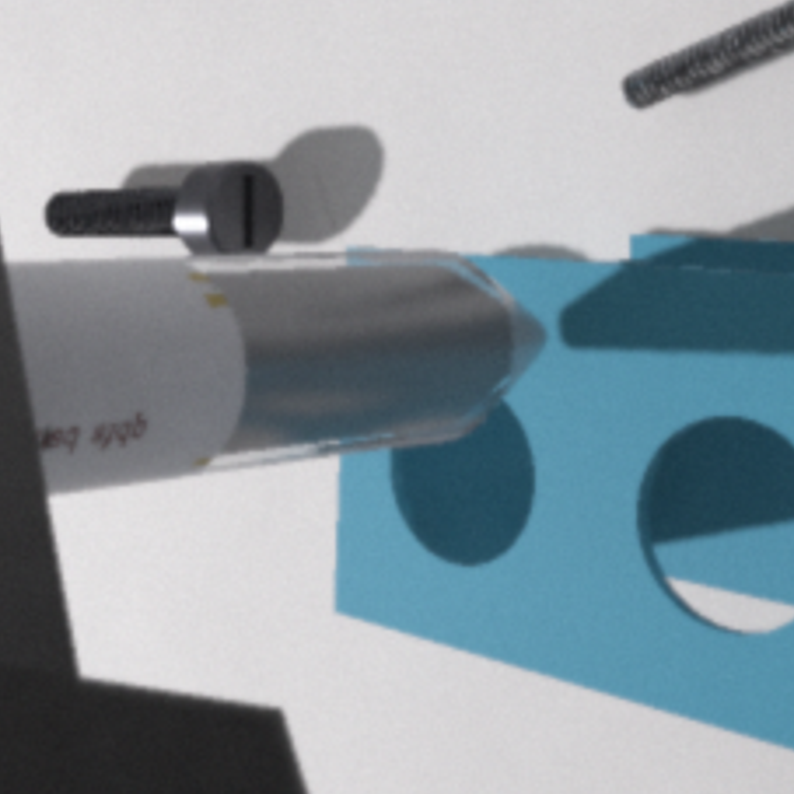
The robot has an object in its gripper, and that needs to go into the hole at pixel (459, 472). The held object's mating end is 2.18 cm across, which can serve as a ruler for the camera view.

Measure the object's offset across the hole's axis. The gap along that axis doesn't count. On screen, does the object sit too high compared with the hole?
Yes
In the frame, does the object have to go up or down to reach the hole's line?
It has to go down in the frame.
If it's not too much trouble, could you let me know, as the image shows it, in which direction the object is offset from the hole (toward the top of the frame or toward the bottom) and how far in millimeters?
Toward the top of the frame, 15.6 mm
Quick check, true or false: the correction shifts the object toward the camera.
False
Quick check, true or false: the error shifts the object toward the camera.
True
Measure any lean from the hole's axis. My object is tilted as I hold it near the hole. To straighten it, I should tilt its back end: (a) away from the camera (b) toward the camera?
a
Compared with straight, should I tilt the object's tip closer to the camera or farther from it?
Closer to the camera.
